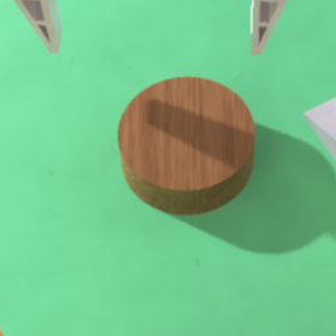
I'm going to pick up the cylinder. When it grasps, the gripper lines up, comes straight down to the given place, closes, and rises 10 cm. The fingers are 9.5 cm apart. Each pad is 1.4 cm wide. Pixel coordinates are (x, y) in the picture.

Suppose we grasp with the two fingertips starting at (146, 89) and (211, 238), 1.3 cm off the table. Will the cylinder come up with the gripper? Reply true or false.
true
